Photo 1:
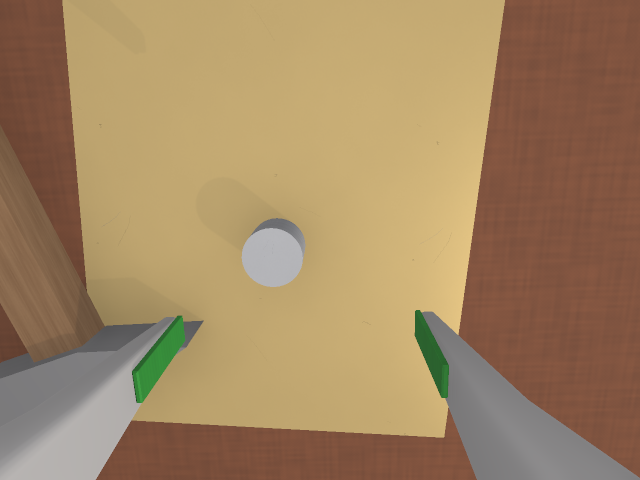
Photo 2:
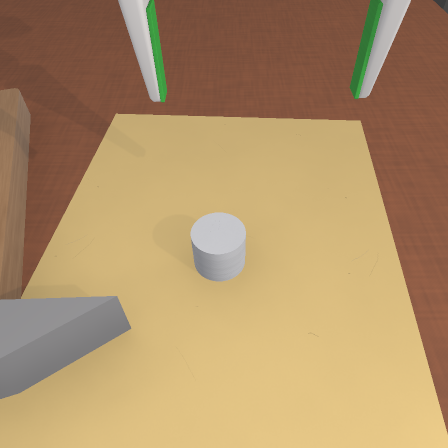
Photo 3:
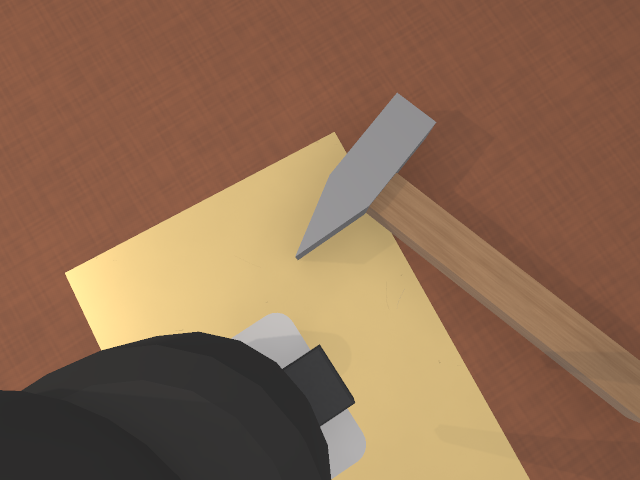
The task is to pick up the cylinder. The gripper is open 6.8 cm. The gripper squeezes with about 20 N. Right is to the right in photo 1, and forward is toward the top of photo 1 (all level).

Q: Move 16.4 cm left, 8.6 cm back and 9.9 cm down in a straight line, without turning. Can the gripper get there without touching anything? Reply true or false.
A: false
